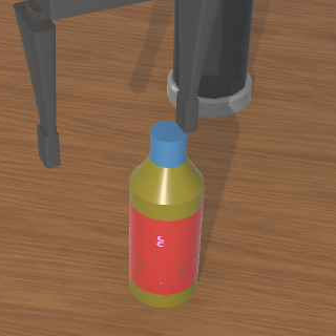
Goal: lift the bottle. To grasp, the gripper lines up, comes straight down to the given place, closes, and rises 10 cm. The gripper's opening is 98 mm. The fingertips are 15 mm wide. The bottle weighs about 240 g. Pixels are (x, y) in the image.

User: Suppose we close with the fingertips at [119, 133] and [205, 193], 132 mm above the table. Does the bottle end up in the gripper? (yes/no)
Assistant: yes
